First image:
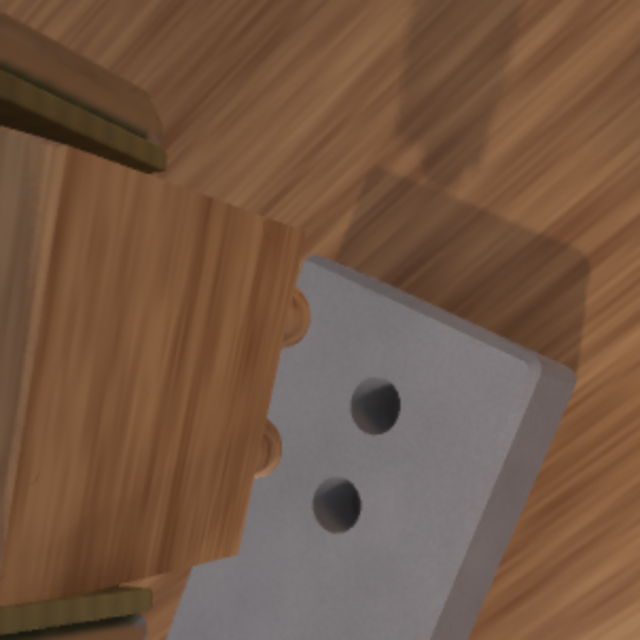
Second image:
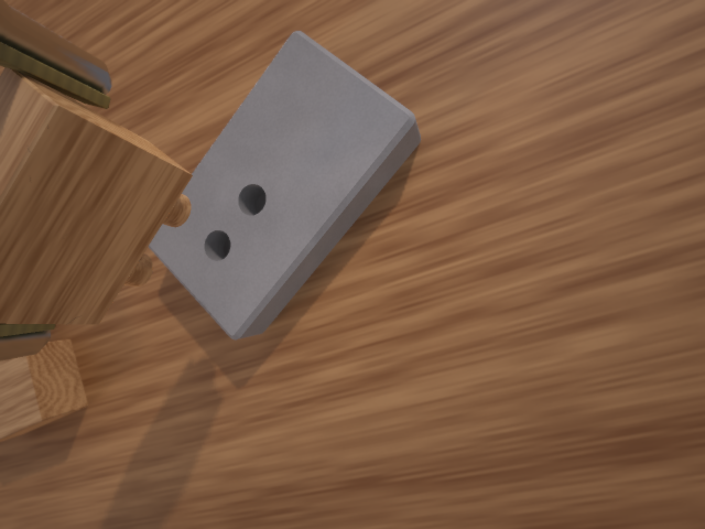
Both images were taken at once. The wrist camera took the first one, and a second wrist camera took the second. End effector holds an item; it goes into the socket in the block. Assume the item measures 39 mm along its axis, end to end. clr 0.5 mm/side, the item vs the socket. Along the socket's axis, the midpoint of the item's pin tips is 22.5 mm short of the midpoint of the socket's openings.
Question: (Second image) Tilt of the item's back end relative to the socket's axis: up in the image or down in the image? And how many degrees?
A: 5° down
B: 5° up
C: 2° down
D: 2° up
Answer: B
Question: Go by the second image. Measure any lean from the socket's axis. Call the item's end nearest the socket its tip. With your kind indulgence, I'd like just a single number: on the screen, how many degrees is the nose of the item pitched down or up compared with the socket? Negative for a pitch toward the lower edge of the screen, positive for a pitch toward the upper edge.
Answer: -5°
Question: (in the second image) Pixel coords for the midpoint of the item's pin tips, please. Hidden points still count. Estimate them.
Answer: (160, 240)
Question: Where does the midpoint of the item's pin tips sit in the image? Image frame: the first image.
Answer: (270, 381)
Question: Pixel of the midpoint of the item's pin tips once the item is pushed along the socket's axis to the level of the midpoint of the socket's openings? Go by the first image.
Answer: (377, 398)
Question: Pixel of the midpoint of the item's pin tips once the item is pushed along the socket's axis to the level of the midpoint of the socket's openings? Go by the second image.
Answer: (215, 248)
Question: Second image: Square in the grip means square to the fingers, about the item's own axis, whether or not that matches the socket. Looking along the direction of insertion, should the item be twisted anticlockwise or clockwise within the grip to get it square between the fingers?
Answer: anticlockwise
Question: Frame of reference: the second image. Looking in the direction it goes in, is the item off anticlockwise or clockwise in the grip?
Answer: clockwise
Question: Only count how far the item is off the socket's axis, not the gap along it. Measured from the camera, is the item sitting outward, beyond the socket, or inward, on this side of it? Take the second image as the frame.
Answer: Outward
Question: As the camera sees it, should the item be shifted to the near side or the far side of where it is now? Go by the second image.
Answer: the near side
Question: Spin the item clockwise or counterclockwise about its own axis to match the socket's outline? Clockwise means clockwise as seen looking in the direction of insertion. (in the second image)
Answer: clockwise
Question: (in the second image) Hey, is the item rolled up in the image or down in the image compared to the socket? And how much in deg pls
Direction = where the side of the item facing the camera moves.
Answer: 7° up
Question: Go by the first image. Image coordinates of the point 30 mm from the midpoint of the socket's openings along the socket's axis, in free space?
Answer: (197, 449)
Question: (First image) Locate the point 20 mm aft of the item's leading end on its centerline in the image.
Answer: (139, 374)
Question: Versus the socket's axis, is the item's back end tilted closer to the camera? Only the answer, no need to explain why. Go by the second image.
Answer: no
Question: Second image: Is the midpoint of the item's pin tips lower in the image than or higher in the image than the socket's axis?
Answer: lower
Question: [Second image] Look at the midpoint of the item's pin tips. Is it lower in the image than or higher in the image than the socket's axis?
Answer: lower
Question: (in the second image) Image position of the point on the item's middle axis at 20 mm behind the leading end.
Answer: (83, 220)
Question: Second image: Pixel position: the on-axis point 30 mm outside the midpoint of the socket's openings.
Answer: (159, 202)
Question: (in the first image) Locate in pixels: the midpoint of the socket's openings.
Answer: (355, 455)
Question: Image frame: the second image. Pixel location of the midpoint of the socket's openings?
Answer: (234, 222)
